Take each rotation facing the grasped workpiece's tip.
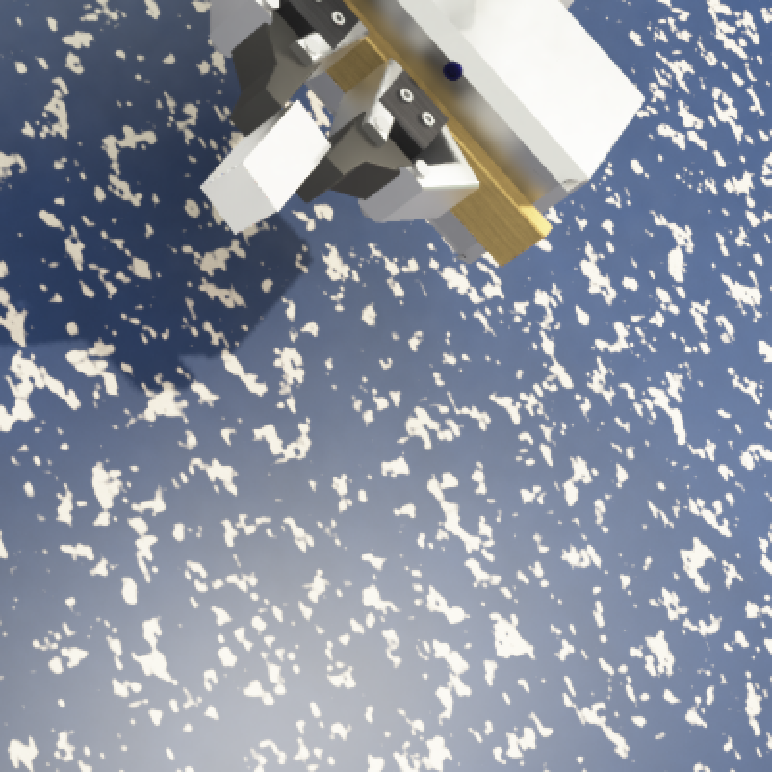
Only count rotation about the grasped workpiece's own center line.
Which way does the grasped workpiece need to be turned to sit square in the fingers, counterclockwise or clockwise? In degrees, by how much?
Counterclockwise, 7°
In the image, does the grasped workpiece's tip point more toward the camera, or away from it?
Toward
